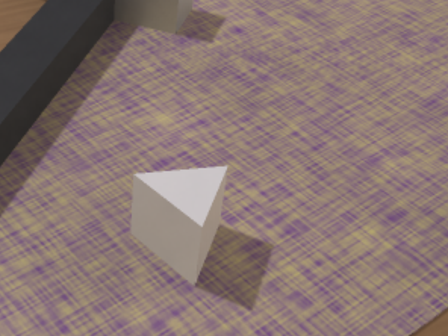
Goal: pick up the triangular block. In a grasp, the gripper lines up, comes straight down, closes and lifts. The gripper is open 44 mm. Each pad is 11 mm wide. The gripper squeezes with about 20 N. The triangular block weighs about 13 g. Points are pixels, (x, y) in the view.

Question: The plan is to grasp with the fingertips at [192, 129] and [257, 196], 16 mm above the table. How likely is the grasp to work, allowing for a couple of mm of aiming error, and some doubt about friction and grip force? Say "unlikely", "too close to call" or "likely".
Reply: unlikely
